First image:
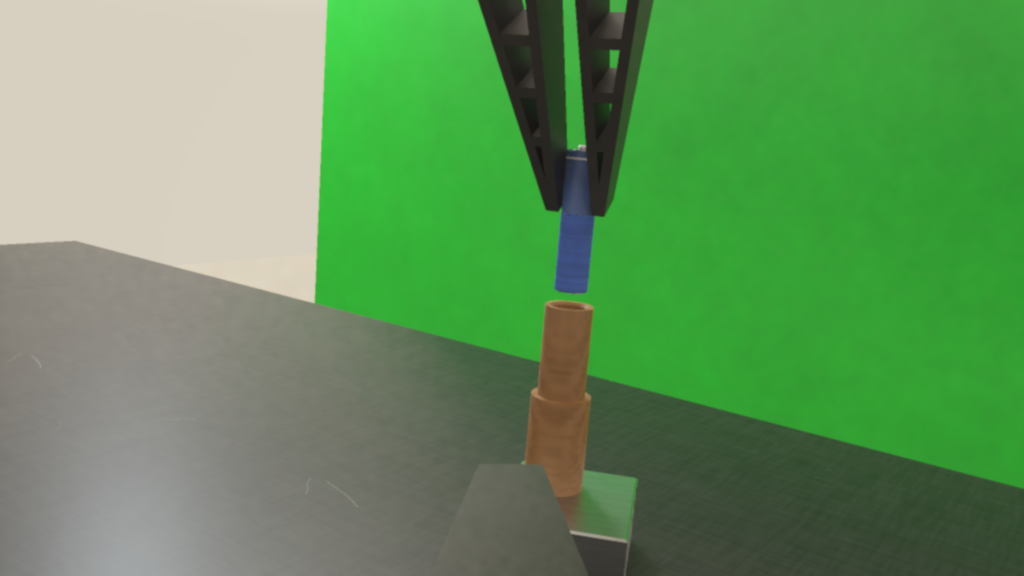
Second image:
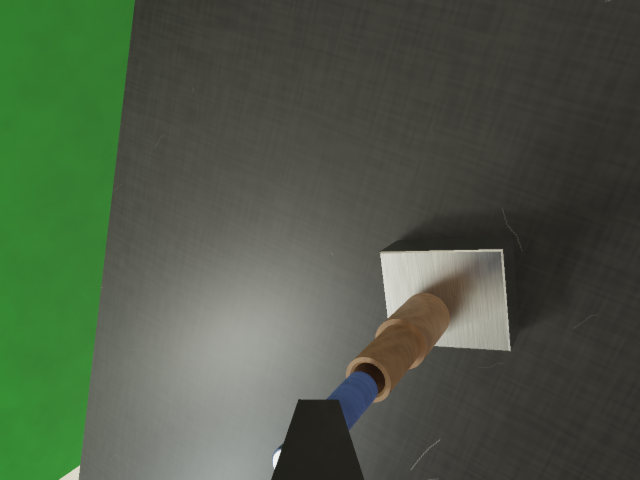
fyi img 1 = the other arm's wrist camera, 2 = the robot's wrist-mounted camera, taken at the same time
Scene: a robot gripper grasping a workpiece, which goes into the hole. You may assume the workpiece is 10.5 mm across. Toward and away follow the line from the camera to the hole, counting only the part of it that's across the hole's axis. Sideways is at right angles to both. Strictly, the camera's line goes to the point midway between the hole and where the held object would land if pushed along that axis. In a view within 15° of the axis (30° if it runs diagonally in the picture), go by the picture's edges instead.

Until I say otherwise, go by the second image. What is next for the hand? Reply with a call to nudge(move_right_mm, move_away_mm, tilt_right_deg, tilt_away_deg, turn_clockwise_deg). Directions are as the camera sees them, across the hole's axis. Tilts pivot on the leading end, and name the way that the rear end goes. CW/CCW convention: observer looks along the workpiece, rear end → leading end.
nudge(-0.1, 0.1, 0, 0, 0)

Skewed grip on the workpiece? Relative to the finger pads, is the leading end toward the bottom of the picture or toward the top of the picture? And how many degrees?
0 degrees
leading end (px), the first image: (570, 290)
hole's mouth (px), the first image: (569, 305)
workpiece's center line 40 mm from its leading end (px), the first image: (582, 163)
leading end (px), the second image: (362, 386)
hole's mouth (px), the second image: (368, 379)
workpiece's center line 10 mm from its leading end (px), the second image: (348, 401)
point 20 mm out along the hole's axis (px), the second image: (340, 410)
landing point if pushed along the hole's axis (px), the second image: (368, 380)
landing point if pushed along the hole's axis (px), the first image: (569, 305)
